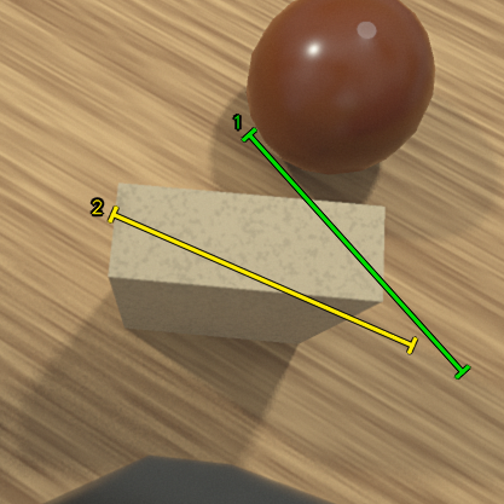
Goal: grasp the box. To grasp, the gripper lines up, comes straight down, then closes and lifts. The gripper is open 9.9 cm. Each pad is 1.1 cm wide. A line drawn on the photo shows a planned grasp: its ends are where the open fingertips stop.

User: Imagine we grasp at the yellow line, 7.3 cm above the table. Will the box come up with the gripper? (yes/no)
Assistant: yes
